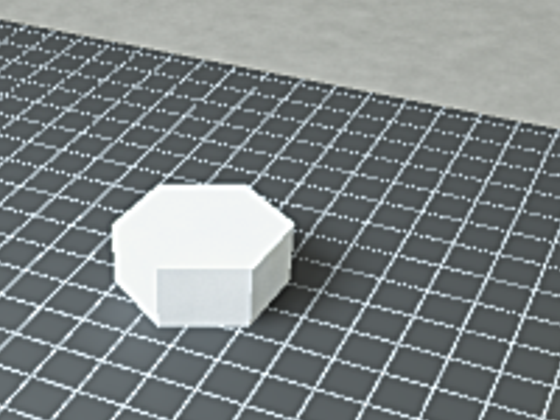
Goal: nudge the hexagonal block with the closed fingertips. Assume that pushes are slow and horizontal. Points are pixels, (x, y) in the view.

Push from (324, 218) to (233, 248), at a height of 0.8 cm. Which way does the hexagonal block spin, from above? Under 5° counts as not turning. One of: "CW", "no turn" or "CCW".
no turn

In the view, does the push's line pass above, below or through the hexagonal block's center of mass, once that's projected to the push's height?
Through it

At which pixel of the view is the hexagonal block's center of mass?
(202, 252)
